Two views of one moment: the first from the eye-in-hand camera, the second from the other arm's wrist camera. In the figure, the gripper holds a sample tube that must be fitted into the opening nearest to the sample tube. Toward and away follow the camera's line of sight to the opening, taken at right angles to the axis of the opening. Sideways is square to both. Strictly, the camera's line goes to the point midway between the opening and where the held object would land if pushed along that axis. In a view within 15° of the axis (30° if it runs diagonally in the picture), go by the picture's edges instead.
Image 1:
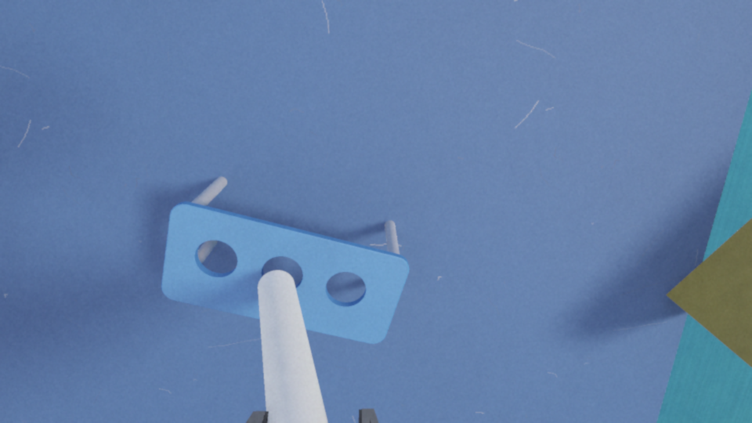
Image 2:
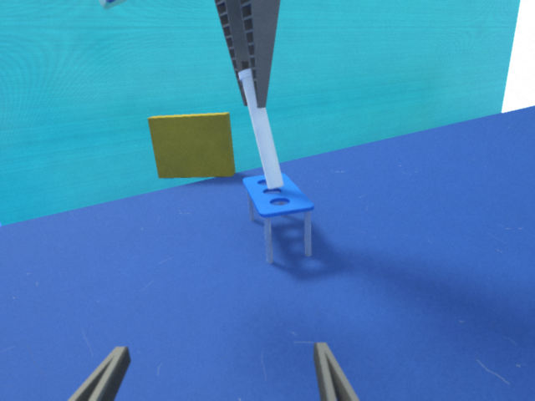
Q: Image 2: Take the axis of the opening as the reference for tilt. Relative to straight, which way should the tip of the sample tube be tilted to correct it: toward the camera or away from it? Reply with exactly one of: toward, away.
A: away

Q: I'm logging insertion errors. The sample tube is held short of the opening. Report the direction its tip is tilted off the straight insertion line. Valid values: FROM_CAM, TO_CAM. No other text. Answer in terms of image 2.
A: TO_CAM

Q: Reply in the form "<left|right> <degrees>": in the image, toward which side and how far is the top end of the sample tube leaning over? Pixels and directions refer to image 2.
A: left 10

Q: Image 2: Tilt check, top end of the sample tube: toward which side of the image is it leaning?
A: Left

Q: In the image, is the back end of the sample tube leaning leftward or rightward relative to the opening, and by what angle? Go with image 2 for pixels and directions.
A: Leftward, 10°

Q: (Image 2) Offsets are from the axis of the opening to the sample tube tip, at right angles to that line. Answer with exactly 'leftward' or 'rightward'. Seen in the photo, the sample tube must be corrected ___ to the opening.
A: leftward
